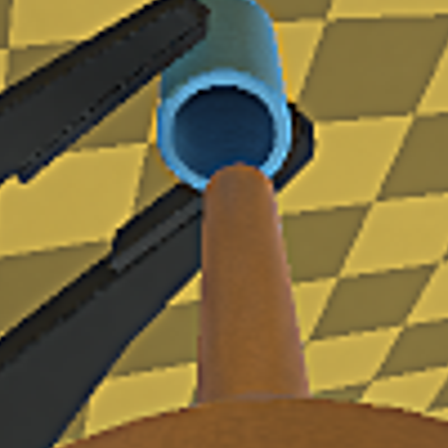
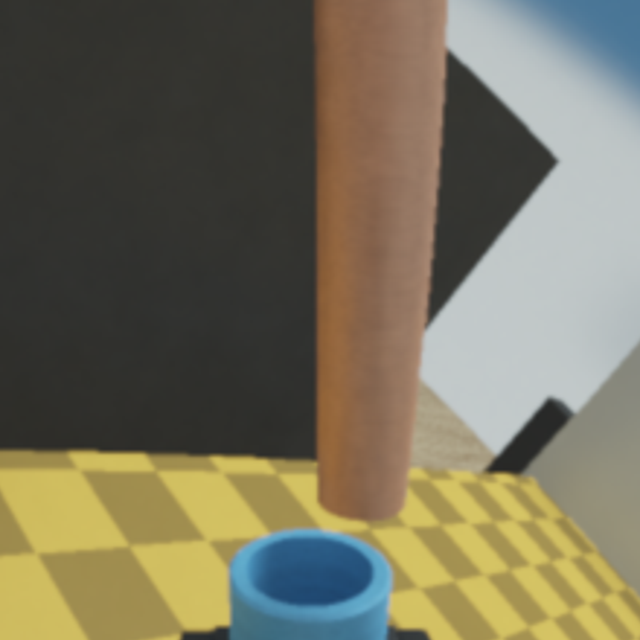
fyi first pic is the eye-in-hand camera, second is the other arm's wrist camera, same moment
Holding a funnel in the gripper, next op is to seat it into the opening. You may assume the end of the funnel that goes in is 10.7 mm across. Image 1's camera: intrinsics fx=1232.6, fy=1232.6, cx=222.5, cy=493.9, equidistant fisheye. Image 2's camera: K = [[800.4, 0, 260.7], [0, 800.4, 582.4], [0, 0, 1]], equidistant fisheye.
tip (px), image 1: (239, 196)
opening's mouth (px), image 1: (223, 133)
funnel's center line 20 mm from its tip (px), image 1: (244, 276)
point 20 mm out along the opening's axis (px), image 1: (226, 201)
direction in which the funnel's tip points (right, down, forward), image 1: [-0.02, -0.63, 0.78]
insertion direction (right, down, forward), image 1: [-0.01, -0.63, 0.78]
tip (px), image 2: (361, 499)
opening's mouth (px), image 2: (310, 569)
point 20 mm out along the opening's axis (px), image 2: (315, 385)
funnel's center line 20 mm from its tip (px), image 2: (372, 294)
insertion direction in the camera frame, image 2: [0.01, 0.83, 0.56]
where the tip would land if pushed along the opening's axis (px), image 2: (356, 577)
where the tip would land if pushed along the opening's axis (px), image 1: (237, 166)

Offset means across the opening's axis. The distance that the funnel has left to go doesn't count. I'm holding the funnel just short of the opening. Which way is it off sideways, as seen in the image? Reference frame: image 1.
Right.

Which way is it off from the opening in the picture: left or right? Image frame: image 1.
Right

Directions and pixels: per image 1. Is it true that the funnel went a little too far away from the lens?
Yes

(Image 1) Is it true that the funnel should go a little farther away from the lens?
No
